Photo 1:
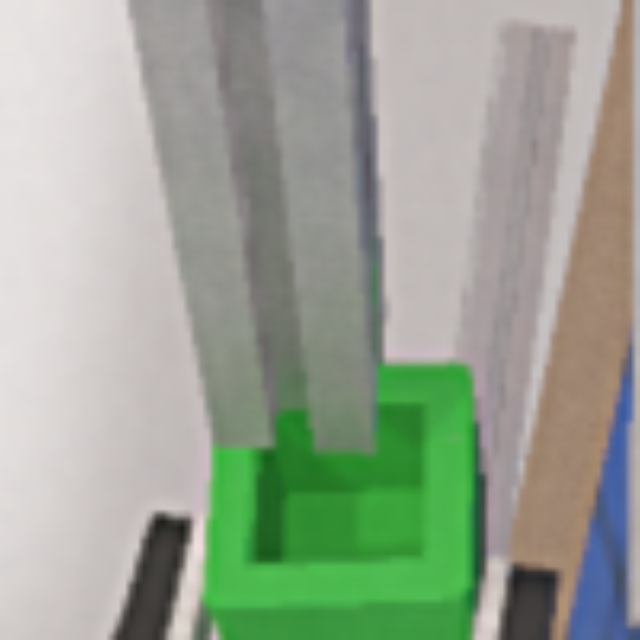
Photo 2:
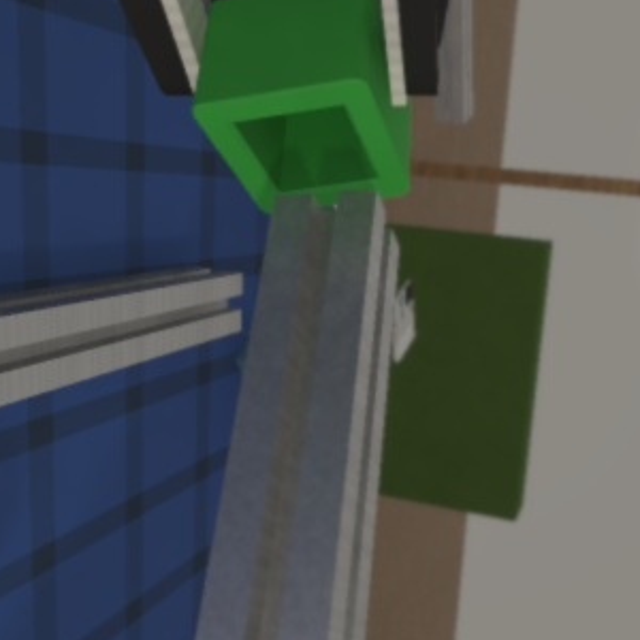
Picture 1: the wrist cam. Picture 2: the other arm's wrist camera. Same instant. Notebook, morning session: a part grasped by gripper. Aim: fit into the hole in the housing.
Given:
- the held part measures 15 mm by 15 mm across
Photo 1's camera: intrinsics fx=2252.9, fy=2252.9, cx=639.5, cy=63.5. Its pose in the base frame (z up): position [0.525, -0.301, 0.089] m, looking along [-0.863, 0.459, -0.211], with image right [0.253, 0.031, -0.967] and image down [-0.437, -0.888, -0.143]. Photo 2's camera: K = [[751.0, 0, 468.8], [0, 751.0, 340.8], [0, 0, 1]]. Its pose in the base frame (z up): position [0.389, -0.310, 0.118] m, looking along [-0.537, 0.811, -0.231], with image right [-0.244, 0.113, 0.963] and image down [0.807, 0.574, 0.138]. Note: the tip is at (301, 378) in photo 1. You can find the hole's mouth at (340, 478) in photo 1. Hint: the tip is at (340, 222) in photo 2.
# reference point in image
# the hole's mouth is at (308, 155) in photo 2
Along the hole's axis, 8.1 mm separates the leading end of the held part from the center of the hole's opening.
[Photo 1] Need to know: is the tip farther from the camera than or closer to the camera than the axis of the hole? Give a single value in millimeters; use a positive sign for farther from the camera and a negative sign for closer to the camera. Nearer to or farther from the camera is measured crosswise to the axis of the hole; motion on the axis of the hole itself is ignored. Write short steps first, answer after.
Photo 1: tip at (301, 378), hole at (340, 478)
Photo 2: tip at (340, 222), hole at (308, 155)
Let g be the gap along the axis, d the offset away from photo 1's camera, and s the offset to the right in photo 1
s ≈ -1.3 mm
In photo 1 it looks 10.0 mm out along the axis: 0.45 g + 0.89 d + 0.01 s = 10.0
In photo 2 it looks 9.3 mm out along the axis: 0.77 g + 0.5 d + 0.4 s = 9.3
Solving: g = 8.1 mm, d = 7.1 mm
So: 7.1
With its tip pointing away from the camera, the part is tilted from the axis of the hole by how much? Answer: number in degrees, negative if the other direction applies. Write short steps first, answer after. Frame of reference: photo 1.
Tip at (301, 378)
50 mm back along its center line: (265, 72)
If it were straight, that would be at (223, 71)
The difference has a component of 10.1 px closer to the camera
At about 10.24 px/mm, that's 10.1 / 10.24 = 1.0 mm
Its rear end leans asin(1.0 / 50) = 1° that way, so its tip points farther from the camera
So: 1
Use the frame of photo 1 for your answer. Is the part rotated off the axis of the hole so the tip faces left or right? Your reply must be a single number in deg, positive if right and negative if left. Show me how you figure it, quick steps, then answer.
Tip at (301, 378)
50 mm back along its center line: (265, 72)
If it were straight, that would be at (223, 71)
The difference has a component of 40.5 px right
At about 13.04 px/mm, that's 40.5 / 13.04 = 3.1 mm
Its rear end leans asin(3.1 / 50) = 4° that way, so its tip points left
So: -4
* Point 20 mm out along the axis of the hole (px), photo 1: (316, 379)
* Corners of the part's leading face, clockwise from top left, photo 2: (275, 195), (376, 189), (399, 247), (308, 251)
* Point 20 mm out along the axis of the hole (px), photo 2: (299, 269)
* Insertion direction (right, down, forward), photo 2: [-0.03, -0.89, 0.45]
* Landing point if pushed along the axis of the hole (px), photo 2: (342, 180)
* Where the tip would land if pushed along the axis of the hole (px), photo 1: (311, 418)
